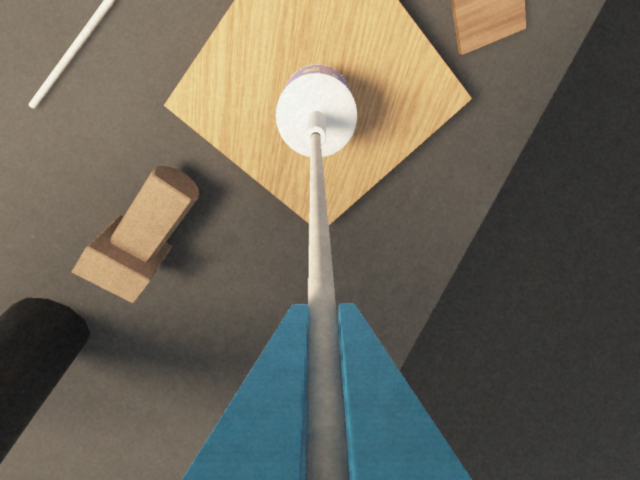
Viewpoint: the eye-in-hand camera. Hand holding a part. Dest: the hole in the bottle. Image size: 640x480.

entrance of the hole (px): (315, 137)
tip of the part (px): (315, 138)
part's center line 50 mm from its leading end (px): (317, 180)
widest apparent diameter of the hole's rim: 11 px
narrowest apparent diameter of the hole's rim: 11 px
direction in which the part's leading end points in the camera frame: [-0.02, -0.50, 0.87]
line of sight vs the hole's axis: 16°
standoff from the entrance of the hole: 8.4 mm
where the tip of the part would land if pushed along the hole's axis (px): (316, 132)
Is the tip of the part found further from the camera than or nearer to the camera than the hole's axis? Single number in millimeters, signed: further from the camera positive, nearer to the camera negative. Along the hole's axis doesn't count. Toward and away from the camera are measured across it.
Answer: -2.0
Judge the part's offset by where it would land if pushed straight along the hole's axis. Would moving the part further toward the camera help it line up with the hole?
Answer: No
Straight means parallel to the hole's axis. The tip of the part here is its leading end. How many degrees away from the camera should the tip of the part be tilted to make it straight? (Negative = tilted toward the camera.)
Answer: -3°
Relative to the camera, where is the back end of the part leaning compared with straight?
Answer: Toward the camera
